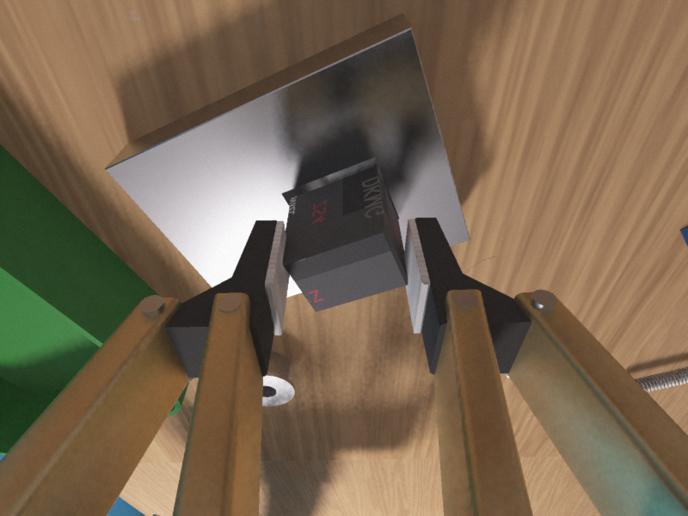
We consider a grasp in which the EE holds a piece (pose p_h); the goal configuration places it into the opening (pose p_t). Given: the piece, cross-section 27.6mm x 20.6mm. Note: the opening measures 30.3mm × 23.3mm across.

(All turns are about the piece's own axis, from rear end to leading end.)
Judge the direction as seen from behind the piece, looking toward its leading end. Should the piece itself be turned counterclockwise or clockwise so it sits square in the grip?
clockwise
